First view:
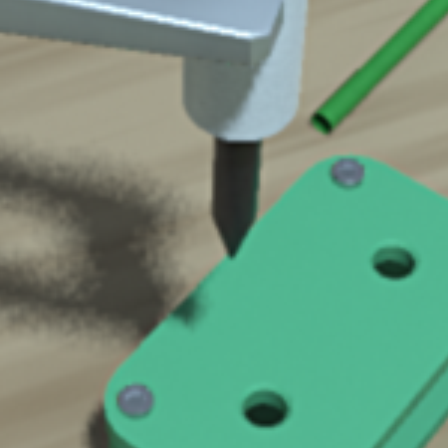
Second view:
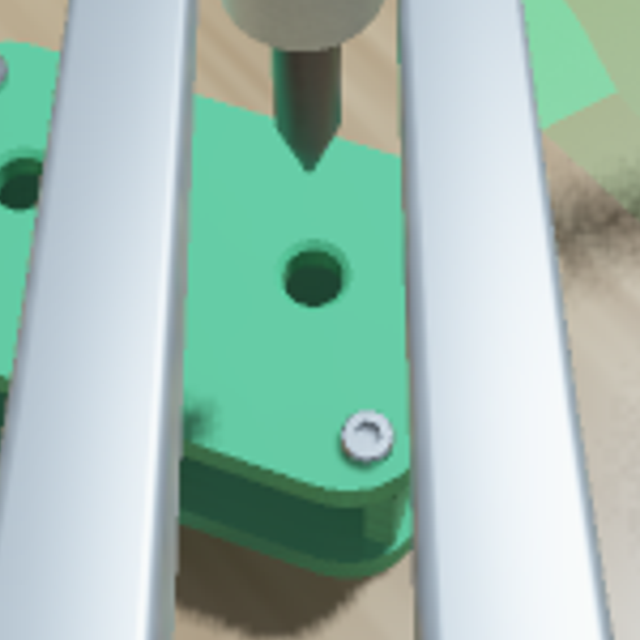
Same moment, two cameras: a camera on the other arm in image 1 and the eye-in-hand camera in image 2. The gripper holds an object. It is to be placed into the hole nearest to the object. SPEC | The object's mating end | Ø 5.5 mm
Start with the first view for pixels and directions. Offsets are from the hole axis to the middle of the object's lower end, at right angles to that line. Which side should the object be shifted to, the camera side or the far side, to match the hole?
The camera side, 1 mm.
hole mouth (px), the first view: (265, 405)
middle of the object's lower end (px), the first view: (231, 256)
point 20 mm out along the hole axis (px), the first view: (272, 317)
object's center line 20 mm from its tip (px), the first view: (237, 146)
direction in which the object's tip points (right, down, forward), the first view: [-0.04, 0.55, 0.83]
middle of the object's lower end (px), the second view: (309, 169)
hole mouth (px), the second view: (313, 274)
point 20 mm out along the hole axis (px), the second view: (309, 171)
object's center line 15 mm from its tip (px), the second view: (306, 73)
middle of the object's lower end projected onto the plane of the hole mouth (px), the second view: (314, 329)
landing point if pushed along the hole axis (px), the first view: (224, 395)
